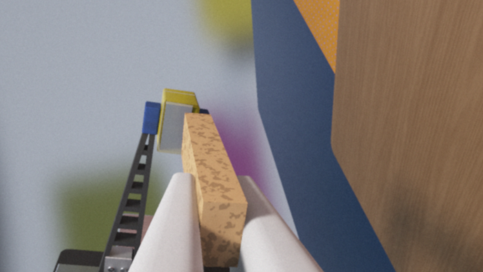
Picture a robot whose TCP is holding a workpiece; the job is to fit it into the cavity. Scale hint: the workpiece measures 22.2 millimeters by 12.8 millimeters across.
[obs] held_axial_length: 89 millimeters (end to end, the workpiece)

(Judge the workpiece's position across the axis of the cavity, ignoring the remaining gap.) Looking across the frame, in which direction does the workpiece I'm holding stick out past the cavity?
To the right.

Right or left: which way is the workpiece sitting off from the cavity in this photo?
right

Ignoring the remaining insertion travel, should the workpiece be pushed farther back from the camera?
No.

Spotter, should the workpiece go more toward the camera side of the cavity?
Yes

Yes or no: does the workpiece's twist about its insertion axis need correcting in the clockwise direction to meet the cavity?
Yes

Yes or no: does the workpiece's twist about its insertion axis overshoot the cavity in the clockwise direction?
No

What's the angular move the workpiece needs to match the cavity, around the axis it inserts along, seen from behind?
4 degrees clockwise
